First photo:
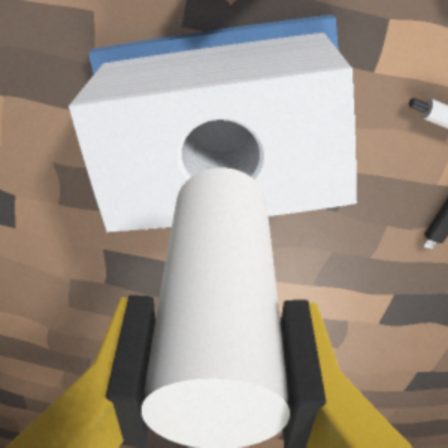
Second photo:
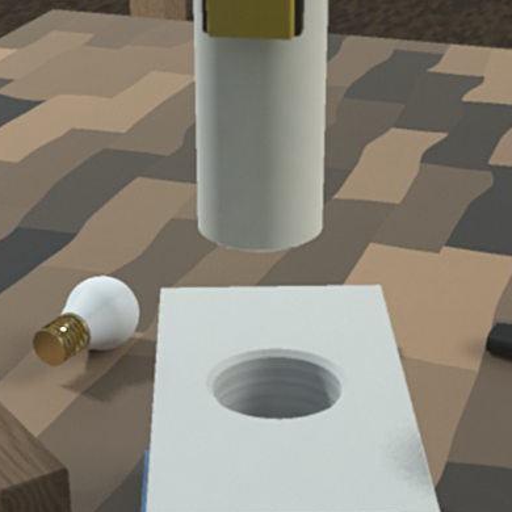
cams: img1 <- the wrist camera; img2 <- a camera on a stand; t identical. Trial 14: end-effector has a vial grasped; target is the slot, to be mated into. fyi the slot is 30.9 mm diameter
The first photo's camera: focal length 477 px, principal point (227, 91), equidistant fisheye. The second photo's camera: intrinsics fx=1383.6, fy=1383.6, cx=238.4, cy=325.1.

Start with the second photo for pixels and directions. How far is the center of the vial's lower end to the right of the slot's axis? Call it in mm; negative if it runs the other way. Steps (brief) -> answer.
Tip at (260, 229), slot at (277, 382)
Gap along the axis ≈ 39.1 mm
Pushed straight in, it lands at (259, 379)
Its miss has a component of 17.2 px to the left
Scale that way ≈ 4.19 px/mm
Offset = 17.2 / 4.19 = 4.1 mm
=> -4.1

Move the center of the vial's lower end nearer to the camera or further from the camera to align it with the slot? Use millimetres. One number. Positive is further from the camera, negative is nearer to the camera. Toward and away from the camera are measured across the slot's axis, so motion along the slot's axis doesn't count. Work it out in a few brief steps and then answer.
The second photo: tip at (260, 229), slot at (277, 382)
The first photo: tip at (221, 205), slot at (220, 157)
Let g be the gap along the axis, d the offset away from the second photo's camera, and s the offset to the right in the second photo
s ≈ -4.1 mm
In the second photo it looks 34.6 mm out along the axis: 0.87 g + 0.49 d = 34.6
In the first photo it looks 0.7 mm across the axis (right is positive): 0.99 d + 0.14 s = 0.7
Solving: g = 39.0 mm, d = 1.3 mm
=> -1.3
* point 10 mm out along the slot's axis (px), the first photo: (220, 170)
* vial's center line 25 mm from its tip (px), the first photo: (219, 256)
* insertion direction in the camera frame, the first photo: [0.00, -0.35, 0.94]
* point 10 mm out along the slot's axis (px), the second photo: (277, 345)
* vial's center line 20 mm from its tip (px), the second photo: (260, 145)
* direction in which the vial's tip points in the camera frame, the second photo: [0.00, 0.89, 0.46]
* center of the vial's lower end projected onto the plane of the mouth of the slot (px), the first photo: (222, 147)

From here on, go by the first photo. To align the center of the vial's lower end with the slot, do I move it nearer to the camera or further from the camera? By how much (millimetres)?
further, 4.2 mm

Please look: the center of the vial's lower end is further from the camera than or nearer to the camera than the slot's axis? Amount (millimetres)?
nearer, 4.2 mm
